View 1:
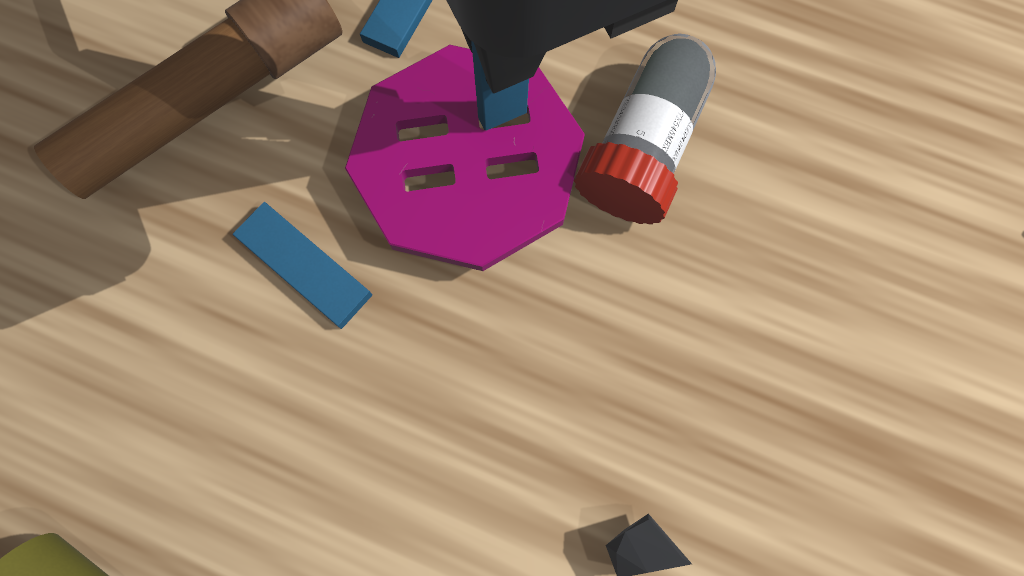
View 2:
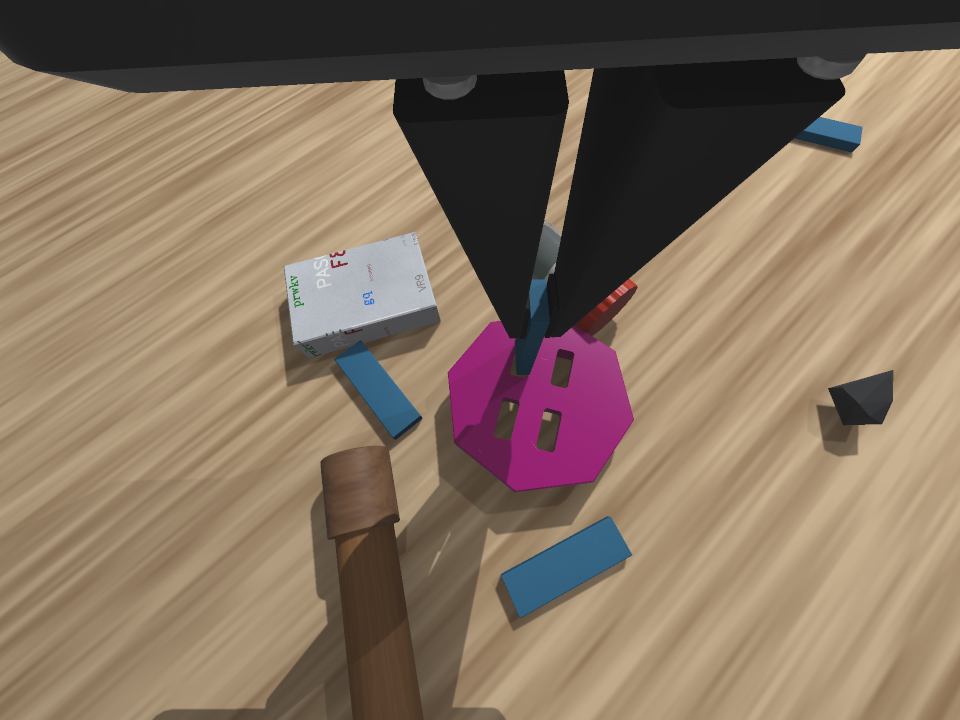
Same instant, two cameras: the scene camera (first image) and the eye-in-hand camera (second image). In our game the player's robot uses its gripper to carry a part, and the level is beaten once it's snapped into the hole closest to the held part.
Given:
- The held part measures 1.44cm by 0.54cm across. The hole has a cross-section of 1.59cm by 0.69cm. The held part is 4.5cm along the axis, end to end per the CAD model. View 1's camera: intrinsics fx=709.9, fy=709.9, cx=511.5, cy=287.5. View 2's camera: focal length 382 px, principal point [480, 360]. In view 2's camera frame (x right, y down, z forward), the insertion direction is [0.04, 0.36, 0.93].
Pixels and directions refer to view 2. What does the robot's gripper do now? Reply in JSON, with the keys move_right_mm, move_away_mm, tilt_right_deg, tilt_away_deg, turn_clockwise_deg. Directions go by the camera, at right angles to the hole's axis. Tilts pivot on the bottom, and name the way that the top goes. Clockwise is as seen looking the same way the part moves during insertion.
{"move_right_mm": 0.0, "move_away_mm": 0.4, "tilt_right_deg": -2, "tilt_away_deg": 0, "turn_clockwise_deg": 17}
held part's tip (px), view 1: [502, 114]
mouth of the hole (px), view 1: [504, 116]
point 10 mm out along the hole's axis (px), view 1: [503, 100]
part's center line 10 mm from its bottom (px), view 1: [502, 99]
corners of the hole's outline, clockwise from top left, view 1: [476, 109], [527, 102], [531, 122], [480, 130]
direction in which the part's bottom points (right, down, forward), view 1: [-0.01, 0.20, 0.98]
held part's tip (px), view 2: [522, 358]
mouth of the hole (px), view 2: [522, 358]
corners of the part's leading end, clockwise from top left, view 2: [514, 341], [527, 341], [530, 375], [516, 375]
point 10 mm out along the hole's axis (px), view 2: [523, 348]
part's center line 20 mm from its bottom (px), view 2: [528, 337]
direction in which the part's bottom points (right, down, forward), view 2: [0.00, 0.36, 0.93]
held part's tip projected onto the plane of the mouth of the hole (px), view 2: [521, 359]
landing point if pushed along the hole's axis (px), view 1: [502, 116]
